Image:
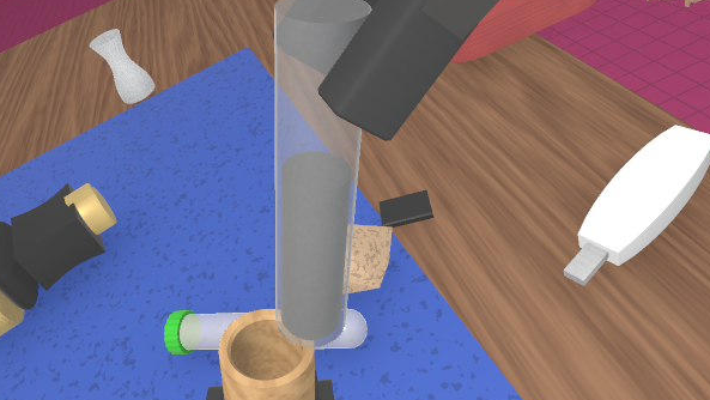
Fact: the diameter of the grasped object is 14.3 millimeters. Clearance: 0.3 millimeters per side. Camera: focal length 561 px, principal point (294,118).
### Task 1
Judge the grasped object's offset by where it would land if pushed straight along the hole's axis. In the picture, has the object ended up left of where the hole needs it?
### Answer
No
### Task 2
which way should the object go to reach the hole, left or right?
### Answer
left
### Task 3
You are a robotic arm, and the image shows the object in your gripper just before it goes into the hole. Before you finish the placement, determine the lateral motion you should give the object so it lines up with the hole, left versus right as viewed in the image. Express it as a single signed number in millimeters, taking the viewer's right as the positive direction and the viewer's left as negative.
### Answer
-9.2 mm
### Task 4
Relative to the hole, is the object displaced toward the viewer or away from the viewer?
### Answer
Away from the viewer
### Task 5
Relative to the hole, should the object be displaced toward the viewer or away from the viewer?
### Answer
Toward the viewer
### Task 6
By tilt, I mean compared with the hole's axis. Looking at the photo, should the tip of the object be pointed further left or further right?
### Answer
It should be pointed further right.
